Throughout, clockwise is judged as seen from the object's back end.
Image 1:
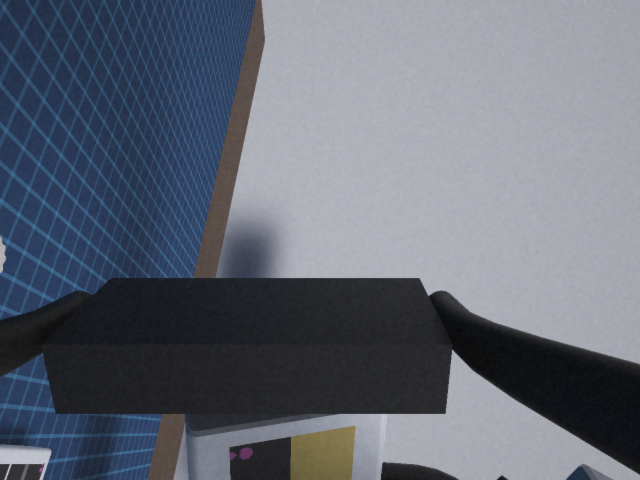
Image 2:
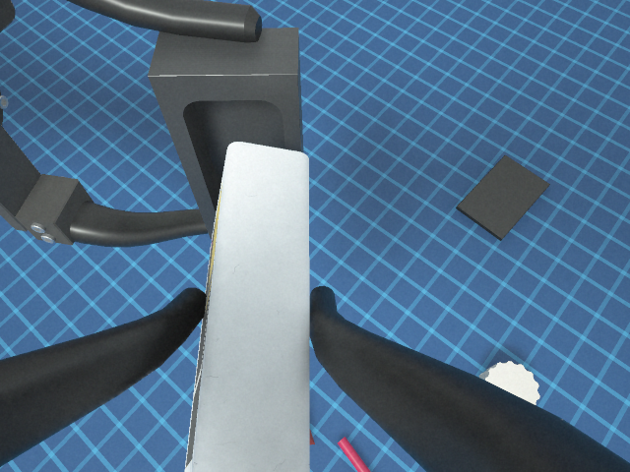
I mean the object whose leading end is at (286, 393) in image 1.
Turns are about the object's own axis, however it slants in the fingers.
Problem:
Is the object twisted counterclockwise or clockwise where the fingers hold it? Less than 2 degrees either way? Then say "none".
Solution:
Clockwise
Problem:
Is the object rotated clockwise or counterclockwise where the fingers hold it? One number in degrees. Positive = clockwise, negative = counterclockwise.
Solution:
15.9
